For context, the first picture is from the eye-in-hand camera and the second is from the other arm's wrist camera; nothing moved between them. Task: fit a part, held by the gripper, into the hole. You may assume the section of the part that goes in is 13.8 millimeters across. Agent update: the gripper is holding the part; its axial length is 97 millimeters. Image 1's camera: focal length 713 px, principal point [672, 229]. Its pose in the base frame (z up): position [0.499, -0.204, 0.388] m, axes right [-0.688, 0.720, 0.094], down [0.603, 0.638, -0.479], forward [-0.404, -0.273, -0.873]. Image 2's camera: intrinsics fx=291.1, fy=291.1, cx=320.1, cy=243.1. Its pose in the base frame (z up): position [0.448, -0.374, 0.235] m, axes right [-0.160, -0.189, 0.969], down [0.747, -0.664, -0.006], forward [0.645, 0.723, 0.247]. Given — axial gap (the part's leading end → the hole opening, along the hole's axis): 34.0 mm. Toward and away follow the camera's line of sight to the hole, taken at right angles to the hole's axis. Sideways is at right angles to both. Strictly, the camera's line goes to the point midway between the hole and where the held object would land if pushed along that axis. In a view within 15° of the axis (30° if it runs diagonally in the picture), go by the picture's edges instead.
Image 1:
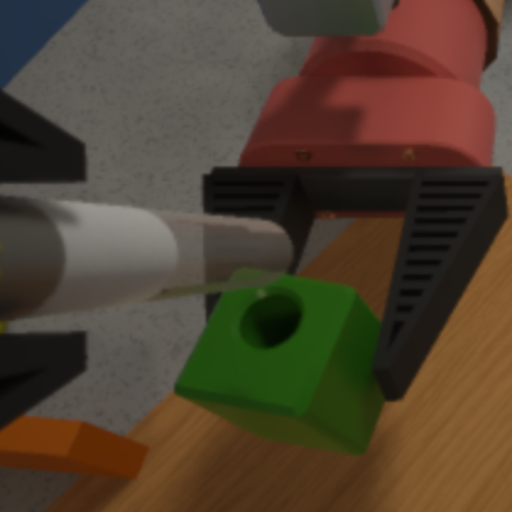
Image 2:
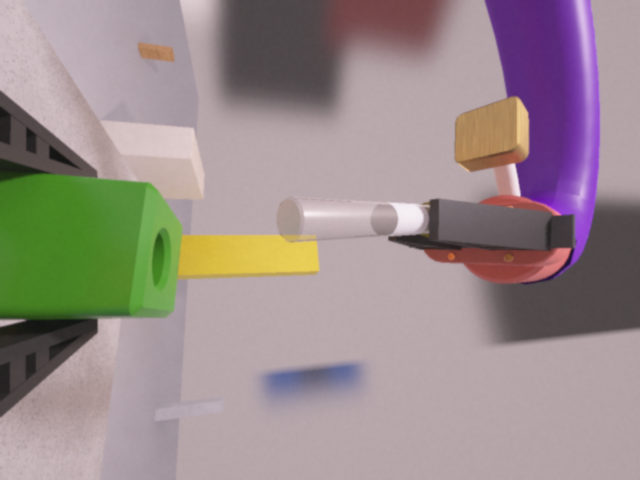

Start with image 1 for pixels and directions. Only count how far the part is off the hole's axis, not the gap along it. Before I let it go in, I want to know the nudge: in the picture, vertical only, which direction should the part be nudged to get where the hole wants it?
Down

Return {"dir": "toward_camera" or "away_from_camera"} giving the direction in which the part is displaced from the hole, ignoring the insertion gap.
{"dir": "toward_camera"}

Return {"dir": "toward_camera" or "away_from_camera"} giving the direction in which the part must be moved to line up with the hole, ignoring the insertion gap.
{"dir": "away_from_camera"}

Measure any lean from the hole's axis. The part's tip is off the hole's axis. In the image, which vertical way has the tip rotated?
Up

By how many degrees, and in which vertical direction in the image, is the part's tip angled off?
16° up

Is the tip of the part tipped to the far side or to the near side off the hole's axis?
far side

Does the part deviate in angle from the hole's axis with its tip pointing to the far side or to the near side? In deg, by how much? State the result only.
far side, 24°
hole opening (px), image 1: [267, 318]
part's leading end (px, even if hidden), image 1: [259, 252]
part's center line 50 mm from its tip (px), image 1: [116, 256]
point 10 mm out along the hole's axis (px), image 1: [248, 302]
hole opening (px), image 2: [162, 259]
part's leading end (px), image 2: [287, 219]
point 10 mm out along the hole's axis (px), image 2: [201, 260]
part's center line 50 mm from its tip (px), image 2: [386, 219]
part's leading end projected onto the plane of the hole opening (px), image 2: [164, 212]
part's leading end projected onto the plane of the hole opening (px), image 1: [321, 315]

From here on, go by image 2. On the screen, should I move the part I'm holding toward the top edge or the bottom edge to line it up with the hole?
bottom

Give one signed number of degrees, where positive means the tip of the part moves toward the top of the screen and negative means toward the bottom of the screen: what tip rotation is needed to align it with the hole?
5

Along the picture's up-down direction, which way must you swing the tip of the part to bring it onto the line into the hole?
Upward
